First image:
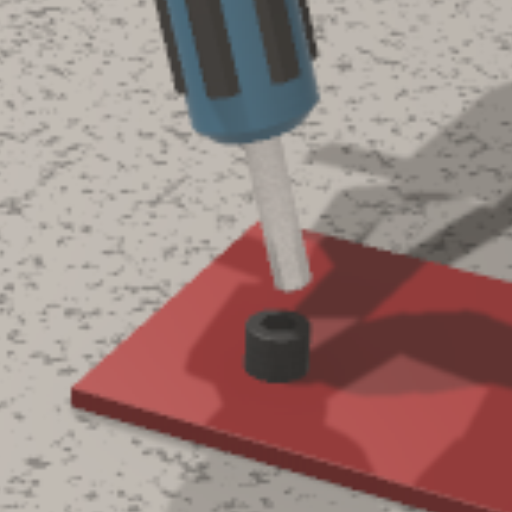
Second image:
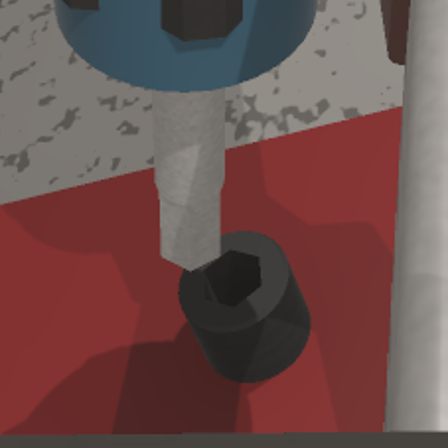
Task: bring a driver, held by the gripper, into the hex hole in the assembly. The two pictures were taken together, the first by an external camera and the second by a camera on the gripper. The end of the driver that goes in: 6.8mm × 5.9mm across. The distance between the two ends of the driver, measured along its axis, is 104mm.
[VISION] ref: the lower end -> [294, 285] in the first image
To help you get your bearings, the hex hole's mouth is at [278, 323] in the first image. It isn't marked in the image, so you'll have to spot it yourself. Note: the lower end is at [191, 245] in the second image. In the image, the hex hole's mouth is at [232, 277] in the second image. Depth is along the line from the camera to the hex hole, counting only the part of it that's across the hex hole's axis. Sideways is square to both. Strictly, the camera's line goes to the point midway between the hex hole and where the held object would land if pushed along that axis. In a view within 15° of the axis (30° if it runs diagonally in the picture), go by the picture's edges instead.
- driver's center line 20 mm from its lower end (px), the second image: [188, 103]
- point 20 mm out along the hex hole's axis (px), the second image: [173, 151]
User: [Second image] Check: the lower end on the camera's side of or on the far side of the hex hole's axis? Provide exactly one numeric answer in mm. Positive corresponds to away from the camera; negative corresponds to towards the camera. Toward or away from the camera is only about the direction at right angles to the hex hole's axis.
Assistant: -0.5
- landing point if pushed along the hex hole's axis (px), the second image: [213, 292]
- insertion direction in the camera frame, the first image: [-0.01, 0.85, 0.53]
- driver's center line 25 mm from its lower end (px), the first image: [265, 156]
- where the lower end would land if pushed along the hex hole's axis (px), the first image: [291, 323]
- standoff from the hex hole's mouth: 7.8 mm
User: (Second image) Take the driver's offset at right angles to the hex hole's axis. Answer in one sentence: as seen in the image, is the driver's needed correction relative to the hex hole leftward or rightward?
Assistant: Its needed correction is rightward.
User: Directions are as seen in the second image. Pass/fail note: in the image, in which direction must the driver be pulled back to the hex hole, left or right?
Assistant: Right
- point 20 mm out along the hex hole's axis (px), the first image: [284, 225]
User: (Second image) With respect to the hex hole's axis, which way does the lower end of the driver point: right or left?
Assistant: left
